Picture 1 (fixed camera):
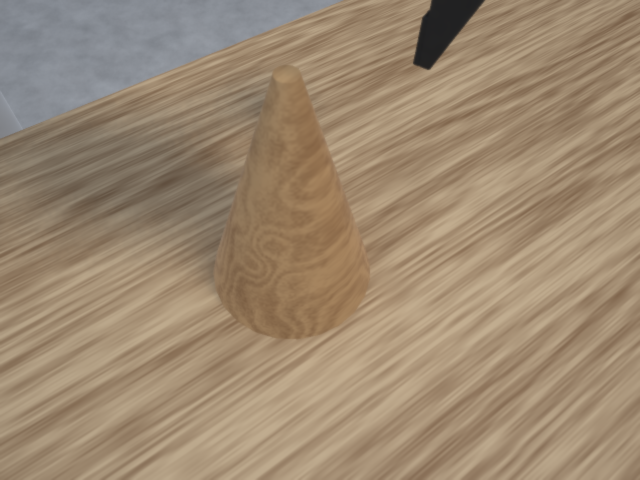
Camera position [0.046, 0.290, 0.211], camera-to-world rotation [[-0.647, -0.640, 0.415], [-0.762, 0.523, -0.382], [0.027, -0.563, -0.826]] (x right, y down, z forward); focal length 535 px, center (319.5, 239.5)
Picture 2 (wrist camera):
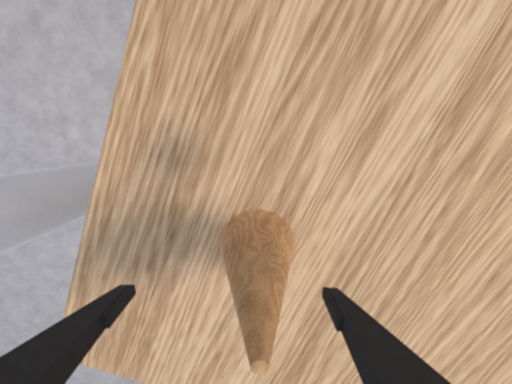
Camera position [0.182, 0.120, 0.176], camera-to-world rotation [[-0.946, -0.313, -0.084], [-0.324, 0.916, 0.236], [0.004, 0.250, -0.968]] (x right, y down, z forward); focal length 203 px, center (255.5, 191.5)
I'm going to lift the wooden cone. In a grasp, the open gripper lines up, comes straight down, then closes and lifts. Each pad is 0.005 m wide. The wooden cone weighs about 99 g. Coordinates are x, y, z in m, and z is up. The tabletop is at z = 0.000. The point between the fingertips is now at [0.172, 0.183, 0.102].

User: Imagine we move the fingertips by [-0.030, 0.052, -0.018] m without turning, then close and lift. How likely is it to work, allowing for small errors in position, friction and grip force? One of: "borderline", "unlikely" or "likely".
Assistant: unlikely
